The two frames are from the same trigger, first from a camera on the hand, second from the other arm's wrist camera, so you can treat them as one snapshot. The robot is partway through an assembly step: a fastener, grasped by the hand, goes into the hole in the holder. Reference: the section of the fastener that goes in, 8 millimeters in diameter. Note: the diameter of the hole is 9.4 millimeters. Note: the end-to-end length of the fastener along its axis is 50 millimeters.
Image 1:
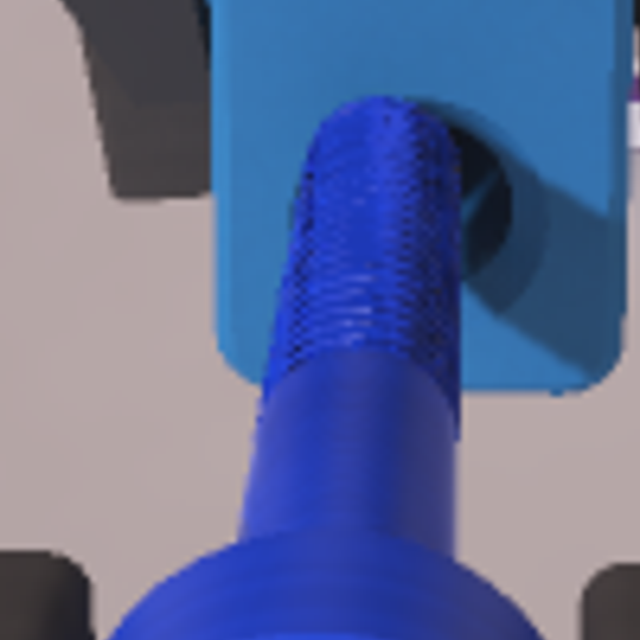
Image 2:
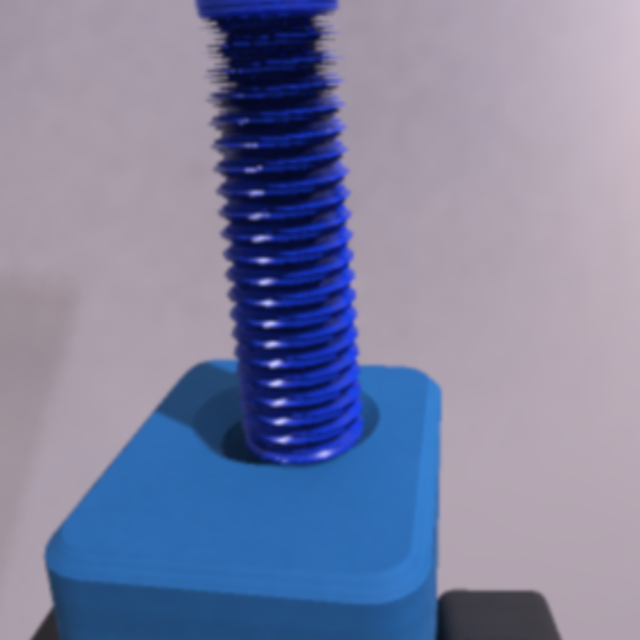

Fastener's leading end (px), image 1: (383, 167)
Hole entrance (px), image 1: (420, 220)
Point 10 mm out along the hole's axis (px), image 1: (408, 313)
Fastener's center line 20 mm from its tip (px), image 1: (364, 360)
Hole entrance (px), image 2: (286, 415)
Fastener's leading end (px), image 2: (304, 434)
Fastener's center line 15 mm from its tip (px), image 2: (285, 213)
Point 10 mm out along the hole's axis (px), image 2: (279, 280)
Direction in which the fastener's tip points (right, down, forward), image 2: [0.05, 0.94, 0.34]
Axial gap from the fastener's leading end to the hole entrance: 0 mm
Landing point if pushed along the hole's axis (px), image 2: (304, 438)
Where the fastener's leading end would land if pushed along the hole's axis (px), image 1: (383, 165)
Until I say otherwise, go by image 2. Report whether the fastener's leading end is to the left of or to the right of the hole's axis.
Right
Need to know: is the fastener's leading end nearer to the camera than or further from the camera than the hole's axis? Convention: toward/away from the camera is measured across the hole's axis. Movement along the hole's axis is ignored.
Nearer
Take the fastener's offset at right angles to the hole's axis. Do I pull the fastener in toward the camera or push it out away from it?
Push it out away from the camera, 3 mm.
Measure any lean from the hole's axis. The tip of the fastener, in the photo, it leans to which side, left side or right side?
right
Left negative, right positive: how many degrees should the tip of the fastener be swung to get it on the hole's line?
-2°
